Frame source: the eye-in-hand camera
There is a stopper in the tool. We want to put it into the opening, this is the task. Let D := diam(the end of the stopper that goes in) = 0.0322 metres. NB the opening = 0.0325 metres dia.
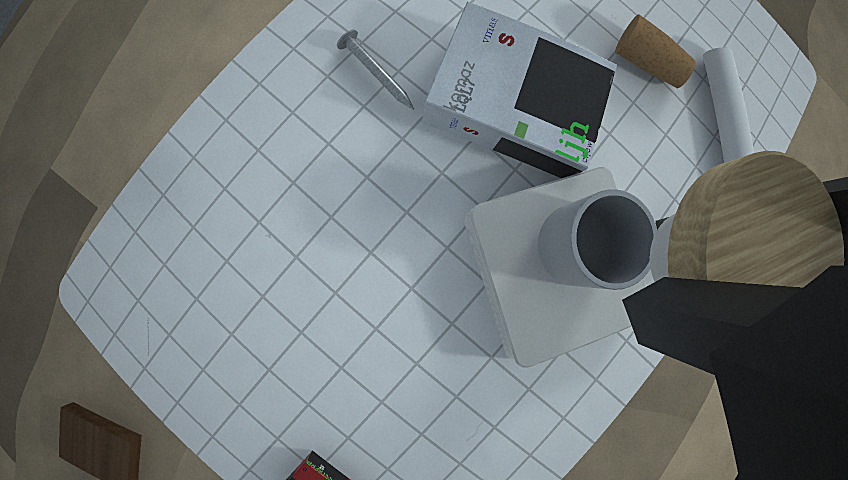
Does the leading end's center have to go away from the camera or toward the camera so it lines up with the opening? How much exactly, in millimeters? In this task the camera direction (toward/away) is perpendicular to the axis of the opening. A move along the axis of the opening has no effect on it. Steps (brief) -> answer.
Leading end at (689, 258), opening at (616, 239)
Gap along the axis ≈ 44.1 mm
Pushed straight in, it lands at (622, 261)
Its miss has a component of 3.7 px away from the camera
Scale that way ≈ 2.37 px/mm
Offset = 3.7 / 2.37 = 1.6 mm
Answer: toward, 1.6 mm
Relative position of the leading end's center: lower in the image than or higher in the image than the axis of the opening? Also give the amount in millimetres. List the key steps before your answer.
Leading end at (689, 258), opening at (616, 239)
Gap along the axis ≈ 44.1 mm
Pushed straight in, it lands at (622, 261)
Its miss has a component of 22.5 px down in the image
Scale that way ≈ 2.73 px/mm
Offset = 22.5 / 2.73 = 8.2 mm
Answer: lower, 8.2 mm
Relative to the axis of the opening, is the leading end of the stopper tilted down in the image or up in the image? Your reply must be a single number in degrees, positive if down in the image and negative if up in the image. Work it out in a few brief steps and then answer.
Leading end at (689, 258)
30 mm back along its center line: (755, 258)
If it were straight, that would be at (759, 254)
The difference has a component of 2.8 px down in the image
At about 4.43 px/mm, that's 2.8 / 4.43 = 0.6 mm
Its tail end leans asin(0.6 / 30) = 1° that way, so its leading end points up in the image
Answer: -1
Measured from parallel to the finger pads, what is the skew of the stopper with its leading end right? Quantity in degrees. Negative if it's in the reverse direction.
0
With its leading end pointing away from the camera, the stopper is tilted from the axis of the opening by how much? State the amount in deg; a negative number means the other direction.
+3
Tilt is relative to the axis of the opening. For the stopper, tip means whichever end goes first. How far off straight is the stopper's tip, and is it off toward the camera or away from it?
3°, away from the camera
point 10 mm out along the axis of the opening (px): (629, 237)
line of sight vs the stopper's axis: 32 degrees
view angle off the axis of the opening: 26 degrees
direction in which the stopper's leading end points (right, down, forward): [0.01, 0.04, 1.00]
